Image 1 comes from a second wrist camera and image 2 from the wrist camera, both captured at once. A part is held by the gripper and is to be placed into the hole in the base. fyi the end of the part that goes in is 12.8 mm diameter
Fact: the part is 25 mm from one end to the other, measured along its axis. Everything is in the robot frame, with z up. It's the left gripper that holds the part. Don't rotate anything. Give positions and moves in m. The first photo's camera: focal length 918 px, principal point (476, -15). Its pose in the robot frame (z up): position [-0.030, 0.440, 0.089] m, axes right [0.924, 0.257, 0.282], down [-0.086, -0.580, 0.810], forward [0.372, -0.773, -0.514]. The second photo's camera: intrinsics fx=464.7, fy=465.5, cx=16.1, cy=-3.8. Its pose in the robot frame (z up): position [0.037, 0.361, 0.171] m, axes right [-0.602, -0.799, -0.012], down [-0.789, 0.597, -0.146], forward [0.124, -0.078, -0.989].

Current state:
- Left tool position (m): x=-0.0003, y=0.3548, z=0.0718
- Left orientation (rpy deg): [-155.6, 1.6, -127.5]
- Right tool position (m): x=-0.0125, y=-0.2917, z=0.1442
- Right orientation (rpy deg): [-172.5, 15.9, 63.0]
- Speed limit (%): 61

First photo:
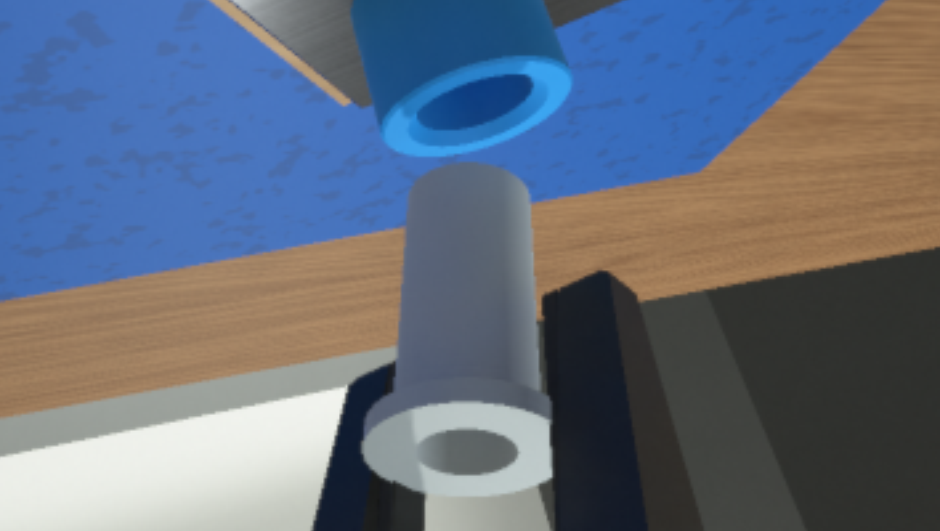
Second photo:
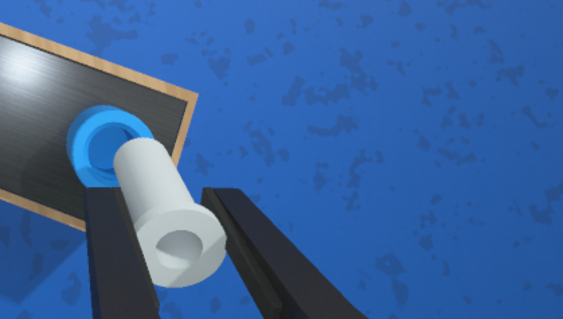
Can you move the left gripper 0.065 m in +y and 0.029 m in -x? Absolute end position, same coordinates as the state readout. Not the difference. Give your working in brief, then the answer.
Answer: Now at x=-0.0003, y=0.3548, z=0.0718
Move by x=-0.0290, y=0.0650, z=0.0000
x: -0.0003 - 0.0290 = -0.0293
y: 0.3548 + 0.0650 = 0.4198
z: 0.0718 + 0.0000 = 0.0718
=> x=-0.0293, y=0.4198, z=0.0718
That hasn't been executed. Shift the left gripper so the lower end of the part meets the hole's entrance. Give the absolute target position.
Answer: x=0.0025, y=0.3582, z=0.0635
